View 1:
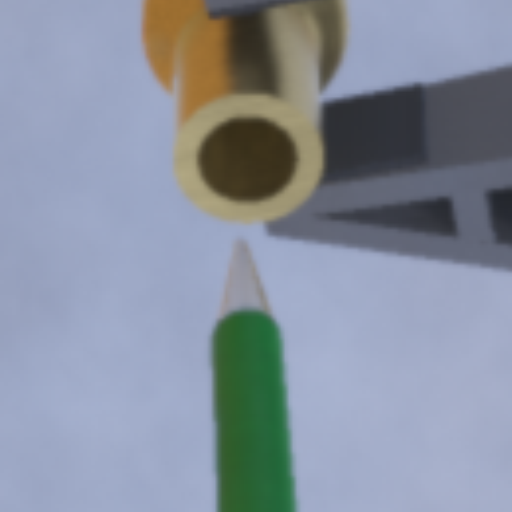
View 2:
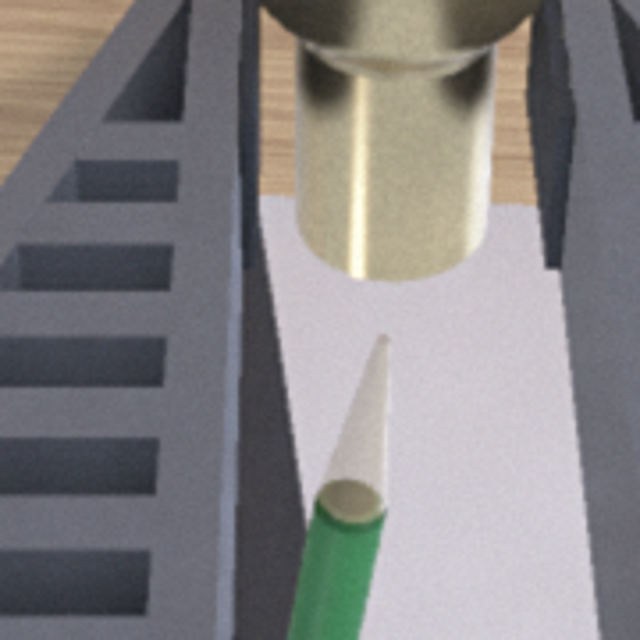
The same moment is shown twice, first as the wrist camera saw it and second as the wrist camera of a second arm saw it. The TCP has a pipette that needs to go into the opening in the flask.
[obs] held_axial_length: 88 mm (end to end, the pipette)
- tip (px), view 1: [240, 243]
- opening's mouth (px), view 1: [247, 159]
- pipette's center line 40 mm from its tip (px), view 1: [256, 492]
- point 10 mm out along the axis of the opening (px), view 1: [248, 223]
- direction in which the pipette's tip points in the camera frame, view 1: [0.00, -0.58, 0.81]
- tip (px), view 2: [383, 339]
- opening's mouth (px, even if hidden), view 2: [390, 213]
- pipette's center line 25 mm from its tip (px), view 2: [336, 575]
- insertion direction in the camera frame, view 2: [0.00, -0.82, -0.57]
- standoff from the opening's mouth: 13 mm
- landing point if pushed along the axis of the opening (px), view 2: [387, 207]
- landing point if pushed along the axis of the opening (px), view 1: [239, 159]

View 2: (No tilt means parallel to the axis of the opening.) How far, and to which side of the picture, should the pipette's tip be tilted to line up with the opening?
7° to the left

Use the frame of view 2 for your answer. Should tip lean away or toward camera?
toward

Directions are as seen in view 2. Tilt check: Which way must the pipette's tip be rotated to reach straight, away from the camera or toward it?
The tip must be rotated 3° toward the camera.

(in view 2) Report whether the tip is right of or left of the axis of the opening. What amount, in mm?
0 mm

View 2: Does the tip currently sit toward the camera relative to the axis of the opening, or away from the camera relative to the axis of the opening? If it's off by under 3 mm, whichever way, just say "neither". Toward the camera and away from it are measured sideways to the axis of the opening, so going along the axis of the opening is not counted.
neither
